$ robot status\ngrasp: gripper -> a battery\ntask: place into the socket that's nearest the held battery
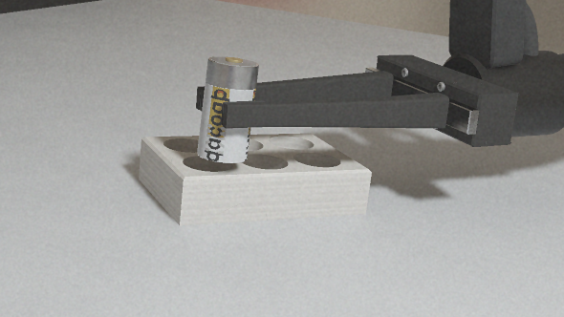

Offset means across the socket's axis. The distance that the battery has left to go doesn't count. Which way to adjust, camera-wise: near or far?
Far.
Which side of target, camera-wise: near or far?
Near.
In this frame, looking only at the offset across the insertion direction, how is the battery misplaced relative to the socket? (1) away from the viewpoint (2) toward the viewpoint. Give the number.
2
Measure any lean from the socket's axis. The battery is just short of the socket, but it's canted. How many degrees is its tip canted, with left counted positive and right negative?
+2°
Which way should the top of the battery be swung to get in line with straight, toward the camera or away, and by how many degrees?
Toward the camera, 2°
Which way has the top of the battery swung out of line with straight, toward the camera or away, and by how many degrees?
Away from the camera, 2°
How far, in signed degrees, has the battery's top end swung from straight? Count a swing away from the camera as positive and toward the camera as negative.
+2°
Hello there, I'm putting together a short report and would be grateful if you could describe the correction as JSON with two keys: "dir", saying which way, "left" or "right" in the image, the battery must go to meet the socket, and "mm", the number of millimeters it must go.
{"dir": "left", "mm": 7.1}
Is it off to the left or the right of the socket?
right
